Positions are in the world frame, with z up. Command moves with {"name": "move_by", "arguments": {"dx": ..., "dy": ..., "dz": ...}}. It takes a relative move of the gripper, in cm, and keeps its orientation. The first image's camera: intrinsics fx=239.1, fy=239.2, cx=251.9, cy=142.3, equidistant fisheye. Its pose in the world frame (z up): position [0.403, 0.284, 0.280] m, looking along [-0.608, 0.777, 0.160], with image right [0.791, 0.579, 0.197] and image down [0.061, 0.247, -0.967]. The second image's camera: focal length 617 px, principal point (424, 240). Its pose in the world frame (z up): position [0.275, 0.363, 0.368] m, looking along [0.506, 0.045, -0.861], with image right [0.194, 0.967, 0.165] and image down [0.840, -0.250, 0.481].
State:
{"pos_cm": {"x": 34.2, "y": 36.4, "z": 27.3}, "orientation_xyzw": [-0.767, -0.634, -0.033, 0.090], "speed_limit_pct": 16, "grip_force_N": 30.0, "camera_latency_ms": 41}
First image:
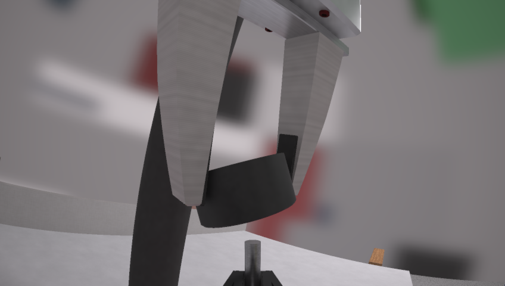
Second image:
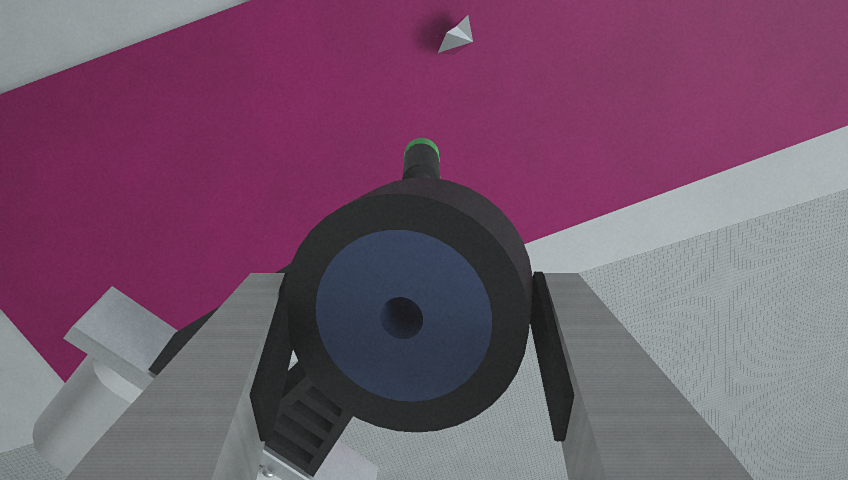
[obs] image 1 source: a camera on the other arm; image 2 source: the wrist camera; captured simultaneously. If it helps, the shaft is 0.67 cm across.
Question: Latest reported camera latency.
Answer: 41 ms
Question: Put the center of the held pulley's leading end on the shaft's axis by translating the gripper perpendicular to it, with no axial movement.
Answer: {"name": "move_by", "arguments": {"dx": 0.4, "dy": -0.2, "dz": 0.0}}
